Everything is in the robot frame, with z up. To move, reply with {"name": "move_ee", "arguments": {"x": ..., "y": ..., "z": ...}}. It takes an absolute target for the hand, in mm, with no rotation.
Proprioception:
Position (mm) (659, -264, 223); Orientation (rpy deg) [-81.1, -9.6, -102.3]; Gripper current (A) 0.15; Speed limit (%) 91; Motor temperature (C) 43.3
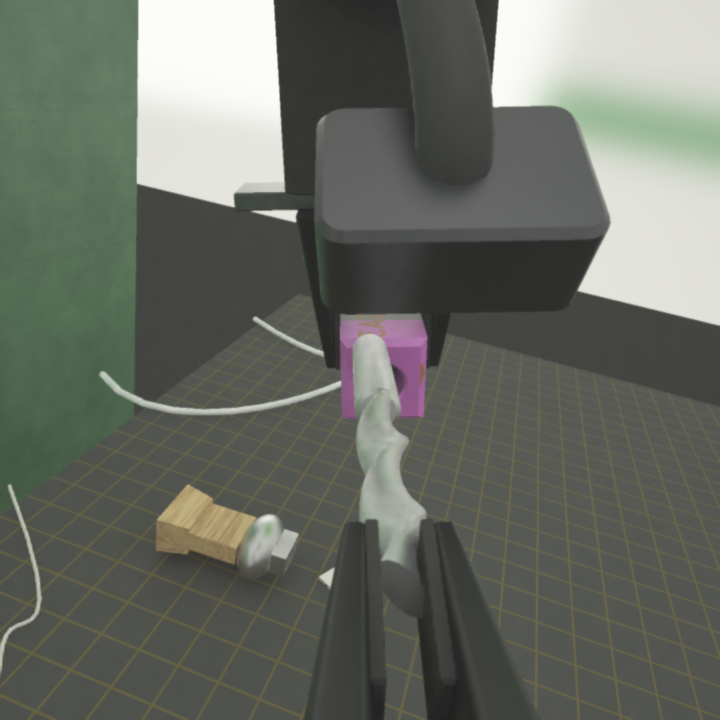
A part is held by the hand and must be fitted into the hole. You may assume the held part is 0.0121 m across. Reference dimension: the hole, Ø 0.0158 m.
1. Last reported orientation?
[-81.1, -9.6, -102.3]
